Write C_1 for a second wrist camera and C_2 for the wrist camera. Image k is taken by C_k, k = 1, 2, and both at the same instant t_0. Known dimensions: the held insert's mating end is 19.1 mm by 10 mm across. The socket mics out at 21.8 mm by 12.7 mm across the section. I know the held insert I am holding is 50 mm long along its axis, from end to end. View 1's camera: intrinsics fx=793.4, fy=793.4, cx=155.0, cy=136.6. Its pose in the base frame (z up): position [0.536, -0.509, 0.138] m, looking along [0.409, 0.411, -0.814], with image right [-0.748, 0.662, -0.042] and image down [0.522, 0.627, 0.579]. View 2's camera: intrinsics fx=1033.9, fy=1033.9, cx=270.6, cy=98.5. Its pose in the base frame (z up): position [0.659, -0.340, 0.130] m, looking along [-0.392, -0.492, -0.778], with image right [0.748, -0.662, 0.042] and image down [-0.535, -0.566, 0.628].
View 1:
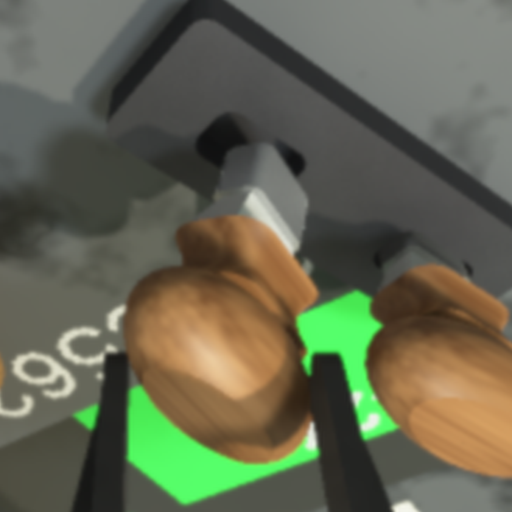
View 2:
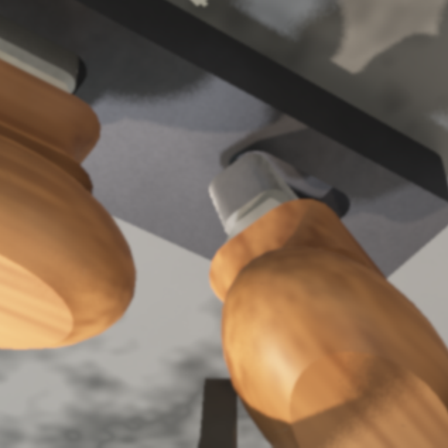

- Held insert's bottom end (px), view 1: [268, 176]
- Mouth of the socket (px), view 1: [250, 155]
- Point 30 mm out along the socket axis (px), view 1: [260, 263]
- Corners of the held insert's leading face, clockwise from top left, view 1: [224, 149], [268, 139], [310, 202], [267, 209]
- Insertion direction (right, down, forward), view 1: [0.04, -0.58, 0.81]
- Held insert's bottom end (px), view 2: [261, 203]
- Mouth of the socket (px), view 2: [282, 197]
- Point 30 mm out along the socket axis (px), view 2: [293, 351]
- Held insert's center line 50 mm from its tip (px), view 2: [378, 434]
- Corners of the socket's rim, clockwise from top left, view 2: [249, 143], [360, 201], [311, 246], [203, 193]
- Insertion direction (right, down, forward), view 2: [-0.04, -0.63, 0.78]
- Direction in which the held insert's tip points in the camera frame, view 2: [-0.27, -0.44, 0.86]
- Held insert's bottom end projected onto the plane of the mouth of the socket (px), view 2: [260, 187]
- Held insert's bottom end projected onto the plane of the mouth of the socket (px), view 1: [266, 165]
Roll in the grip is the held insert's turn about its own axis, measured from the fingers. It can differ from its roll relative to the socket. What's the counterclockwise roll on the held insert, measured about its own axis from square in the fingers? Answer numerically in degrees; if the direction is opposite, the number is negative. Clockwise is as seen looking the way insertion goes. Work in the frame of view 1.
33
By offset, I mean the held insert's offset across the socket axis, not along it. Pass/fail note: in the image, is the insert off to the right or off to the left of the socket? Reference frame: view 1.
Off to the right
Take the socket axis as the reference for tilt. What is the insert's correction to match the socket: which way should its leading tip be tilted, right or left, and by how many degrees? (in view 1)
Left, 15 degrees
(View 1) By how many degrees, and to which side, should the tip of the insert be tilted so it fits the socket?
15° to the left
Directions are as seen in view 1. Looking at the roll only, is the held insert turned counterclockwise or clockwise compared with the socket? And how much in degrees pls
Clockwise, 23°
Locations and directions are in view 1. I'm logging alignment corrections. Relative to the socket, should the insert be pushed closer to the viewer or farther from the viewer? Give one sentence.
It should be pushed closer to the viewer.
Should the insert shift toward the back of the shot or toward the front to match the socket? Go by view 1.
Toward the front
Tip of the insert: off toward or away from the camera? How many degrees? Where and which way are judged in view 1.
Toward, 9°
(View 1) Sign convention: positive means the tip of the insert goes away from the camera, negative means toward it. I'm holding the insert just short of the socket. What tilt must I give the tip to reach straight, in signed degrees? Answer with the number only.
9
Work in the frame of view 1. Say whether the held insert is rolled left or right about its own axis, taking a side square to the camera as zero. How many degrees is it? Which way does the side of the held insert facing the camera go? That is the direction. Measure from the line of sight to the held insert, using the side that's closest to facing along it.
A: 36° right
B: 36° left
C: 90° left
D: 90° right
B
